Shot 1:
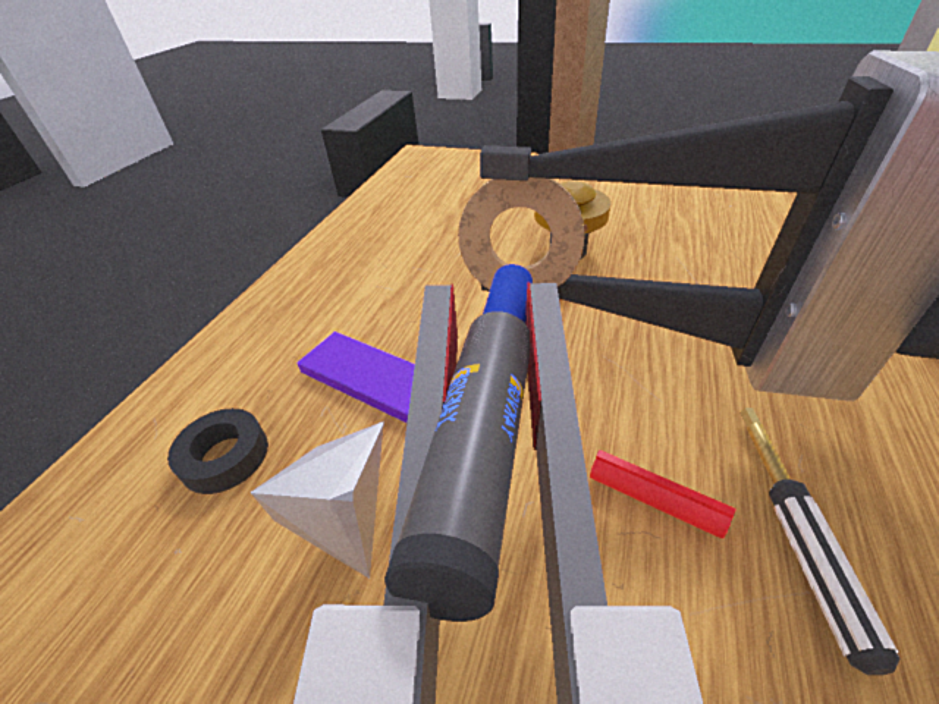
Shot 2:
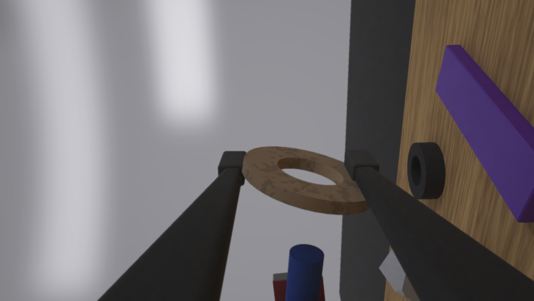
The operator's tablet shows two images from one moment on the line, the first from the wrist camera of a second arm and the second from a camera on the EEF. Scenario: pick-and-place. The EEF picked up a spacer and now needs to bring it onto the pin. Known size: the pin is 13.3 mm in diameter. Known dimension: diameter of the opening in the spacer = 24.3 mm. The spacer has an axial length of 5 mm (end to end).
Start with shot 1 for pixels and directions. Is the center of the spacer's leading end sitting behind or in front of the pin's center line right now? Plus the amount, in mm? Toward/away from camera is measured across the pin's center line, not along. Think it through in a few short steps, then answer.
Shot 1: leading end at [519, 239], pin at [513, 282]
Shot 2: leading end at [307, 182], pin at [306, 253]
Let g be the gap along the axis, d the offset away from shot 1's camera, and s the offset to the right in shot 1
s ≈ -1.3 mm
In shot 1 it looks 16.1 mm out along the axis: 0.5 g - 0.87 d - 0.01 s = 16.1
In shot 2 it looks 24.7 mm out along the axis: 0.85 g + 0.16 d - 0.5 s = 24.7
Solving: g = 28.7 mm, d = -2.0 mm
Answer: In front, 2.0 mm
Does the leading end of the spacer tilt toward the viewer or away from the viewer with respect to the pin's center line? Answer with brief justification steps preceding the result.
Leading end at [519, 239]
10 mm back along its center line: [522, 233]
If it were straight, that would be at [522, 229]
The difference has a component of 3.6 px away from the viewer
At about 2.38 px/mm, that's 3.6 / 2.38 = 1.5 mm
Its back end leans asin(1.5 / 10) = 9° that way, so its leading end points toward the viewer
Answer: Toward
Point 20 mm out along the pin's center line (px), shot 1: [519, 255]
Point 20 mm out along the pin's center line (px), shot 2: [311, 205]
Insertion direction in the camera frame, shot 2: [-0.06, 0.95, 0.30]
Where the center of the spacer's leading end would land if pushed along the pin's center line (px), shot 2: [300, 251]
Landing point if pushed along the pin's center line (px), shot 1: [510, 275]
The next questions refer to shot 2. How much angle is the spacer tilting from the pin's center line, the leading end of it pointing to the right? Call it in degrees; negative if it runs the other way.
-9
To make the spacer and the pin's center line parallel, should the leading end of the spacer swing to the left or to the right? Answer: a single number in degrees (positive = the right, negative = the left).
9
